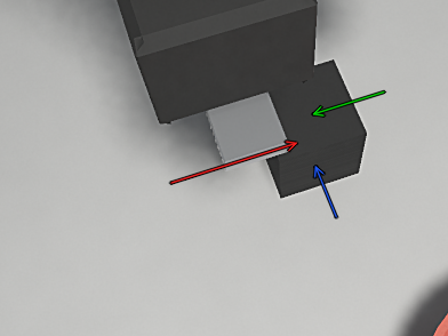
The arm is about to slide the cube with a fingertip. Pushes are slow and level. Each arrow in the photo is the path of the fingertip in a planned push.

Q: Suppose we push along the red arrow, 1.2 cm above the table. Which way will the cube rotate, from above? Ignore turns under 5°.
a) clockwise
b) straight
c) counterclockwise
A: b
